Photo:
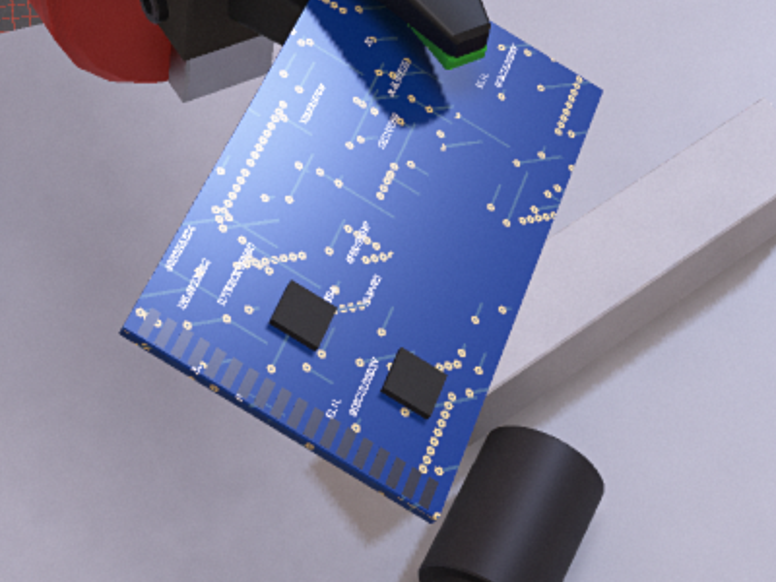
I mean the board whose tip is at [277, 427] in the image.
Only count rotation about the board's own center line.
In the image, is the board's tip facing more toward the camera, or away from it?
Toward

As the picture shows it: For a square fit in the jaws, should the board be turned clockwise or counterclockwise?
Counterclockwise
